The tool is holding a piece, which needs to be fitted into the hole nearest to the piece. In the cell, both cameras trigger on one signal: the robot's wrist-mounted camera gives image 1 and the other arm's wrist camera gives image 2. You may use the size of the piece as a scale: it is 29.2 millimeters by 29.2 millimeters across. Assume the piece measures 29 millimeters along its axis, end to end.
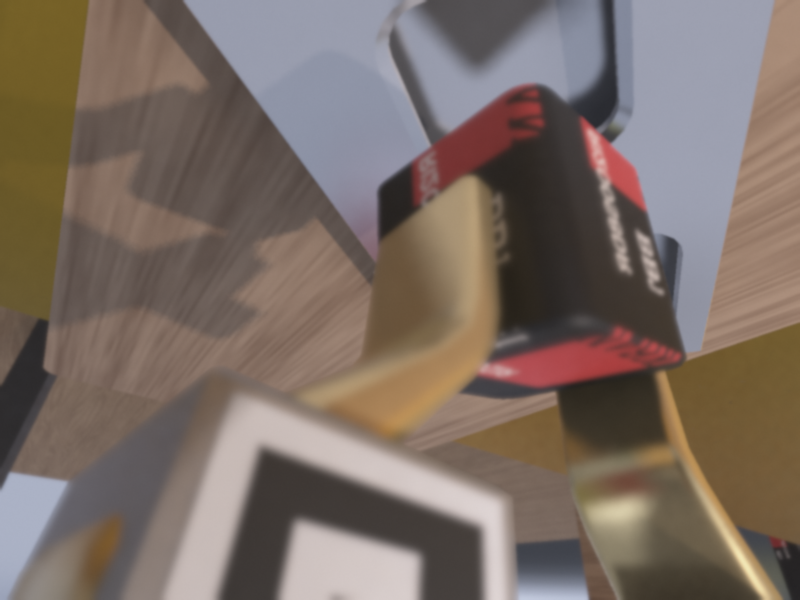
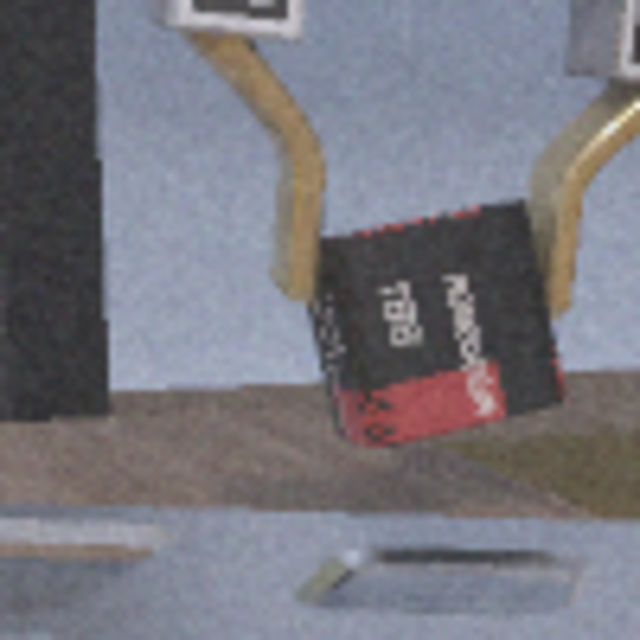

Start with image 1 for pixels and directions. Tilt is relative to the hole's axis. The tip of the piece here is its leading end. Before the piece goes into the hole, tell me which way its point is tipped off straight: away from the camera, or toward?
Toward
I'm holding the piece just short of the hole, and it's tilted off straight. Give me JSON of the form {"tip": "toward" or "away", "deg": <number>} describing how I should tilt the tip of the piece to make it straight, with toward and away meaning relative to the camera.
{"tip": "away", "deg": 12.4}
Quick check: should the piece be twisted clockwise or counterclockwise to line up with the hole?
clockwise
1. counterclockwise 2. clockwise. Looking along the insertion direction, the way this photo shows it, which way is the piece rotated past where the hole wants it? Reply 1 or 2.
1
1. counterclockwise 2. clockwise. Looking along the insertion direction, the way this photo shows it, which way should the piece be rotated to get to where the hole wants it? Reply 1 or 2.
2
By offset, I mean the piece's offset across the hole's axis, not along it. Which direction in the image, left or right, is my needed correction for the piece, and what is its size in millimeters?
Right, 3 mm
